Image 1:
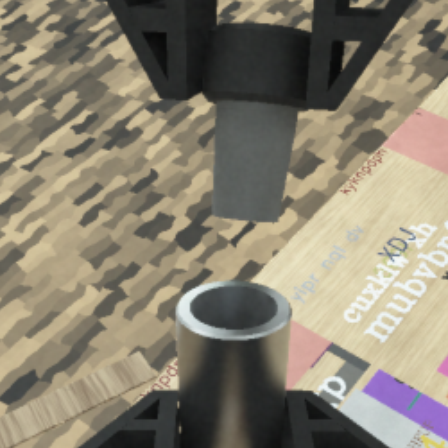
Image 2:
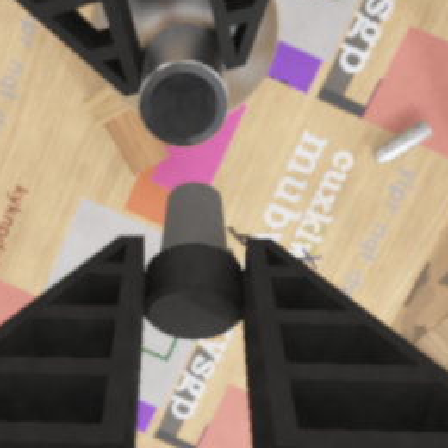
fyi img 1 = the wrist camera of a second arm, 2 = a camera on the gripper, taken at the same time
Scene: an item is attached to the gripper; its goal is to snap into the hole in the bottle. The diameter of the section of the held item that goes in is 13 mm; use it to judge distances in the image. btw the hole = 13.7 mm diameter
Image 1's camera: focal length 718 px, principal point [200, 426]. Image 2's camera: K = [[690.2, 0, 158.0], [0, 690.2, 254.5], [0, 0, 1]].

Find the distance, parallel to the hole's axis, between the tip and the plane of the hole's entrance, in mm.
7.0 mm
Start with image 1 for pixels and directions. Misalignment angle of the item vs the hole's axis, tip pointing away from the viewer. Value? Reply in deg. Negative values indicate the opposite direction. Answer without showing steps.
-19
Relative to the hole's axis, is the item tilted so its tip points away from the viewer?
No
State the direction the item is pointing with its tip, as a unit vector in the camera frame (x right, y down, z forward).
[-0.09, 0.93, 0.34]
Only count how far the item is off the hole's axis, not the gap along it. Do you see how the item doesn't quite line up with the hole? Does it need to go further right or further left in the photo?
It needs to go further left.
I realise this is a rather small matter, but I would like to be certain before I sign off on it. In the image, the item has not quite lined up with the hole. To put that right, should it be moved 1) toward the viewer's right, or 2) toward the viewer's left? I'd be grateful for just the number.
2
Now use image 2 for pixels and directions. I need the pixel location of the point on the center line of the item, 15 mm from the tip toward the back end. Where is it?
[193, 259]
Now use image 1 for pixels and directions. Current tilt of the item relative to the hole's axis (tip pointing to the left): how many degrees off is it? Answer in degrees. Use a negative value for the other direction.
+5
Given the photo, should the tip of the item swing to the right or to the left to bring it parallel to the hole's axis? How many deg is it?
Right, 5°
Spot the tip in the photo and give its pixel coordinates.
[245, 218]
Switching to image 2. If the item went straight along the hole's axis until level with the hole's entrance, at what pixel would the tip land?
[194, 185]
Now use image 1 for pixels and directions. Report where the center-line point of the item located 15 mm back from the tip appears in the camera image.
[255, 122]
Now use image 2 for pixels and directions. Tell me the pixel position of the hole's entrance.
[183, 106]
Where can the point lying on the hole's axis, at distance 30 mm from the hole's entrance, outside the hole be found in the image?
[182, 172]
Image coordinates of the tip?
[194, 200]
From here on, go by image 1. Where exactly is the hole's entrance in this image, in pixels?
[233, 306]
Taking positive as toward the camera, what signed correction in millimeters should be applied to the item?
+17.6 mm
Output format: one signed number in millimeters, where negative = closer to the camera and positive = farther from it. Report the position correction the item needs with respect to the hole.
-17.6
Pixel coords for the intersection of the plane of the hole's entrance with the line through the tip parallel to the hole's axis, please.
[244, 256]
